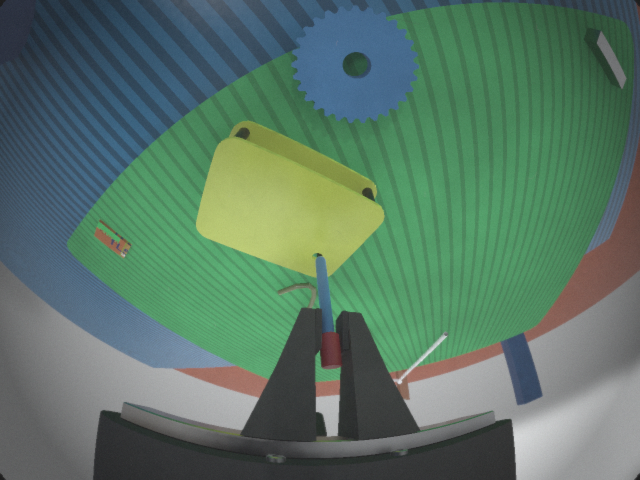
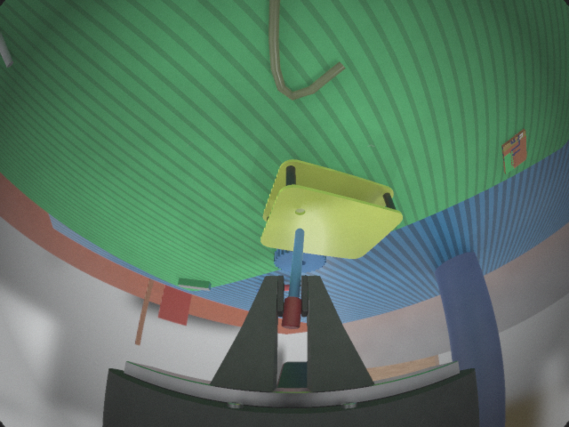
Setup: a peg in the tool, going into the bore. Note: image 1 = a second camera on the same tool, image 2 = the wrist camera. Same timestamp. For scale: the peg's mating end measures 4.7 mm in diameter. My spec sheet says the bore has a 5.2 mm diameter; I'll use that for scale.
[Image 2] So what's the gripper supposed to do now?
Tilt the peg's tail end 5.5° to the right, pivoting on its leading end. Shift the peg 6.4 mm nearer to the camera. Then guide it straight in.
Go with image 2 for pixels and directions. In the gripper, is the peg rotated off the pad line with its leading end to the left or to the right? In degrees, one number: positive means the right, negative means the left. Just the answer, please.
5.5
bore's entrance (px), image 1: (317,256)
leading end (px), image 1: (320,257)
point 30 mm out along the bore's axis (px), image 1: (316,311)
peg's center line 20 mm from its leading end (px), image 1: (324,296)
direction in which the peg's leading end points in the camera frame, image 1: [-0.08, -0.74, 0.67]
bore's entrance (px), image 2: (300,211)
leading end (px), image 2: (300,229)
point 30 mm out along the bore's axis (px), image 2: (302,267)
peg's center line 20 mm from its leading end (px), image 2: (296,264)
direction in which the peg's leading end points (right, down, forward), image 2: [0.11, -0.76, 0.64]
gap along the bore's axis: 5.9 mm
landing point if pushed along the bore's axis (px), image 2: (299,219)
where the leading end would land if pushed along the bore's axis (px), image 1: (320,247)
